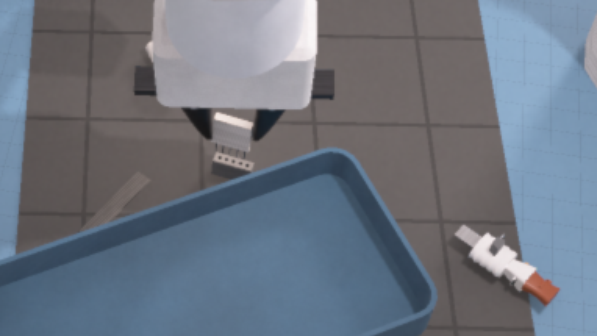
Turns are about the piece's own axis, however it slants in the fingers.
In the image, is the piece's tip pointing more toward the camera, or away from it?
away
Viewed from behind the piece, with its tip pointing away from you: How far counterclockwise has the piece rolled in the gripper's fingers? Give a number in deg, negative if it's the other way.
-16
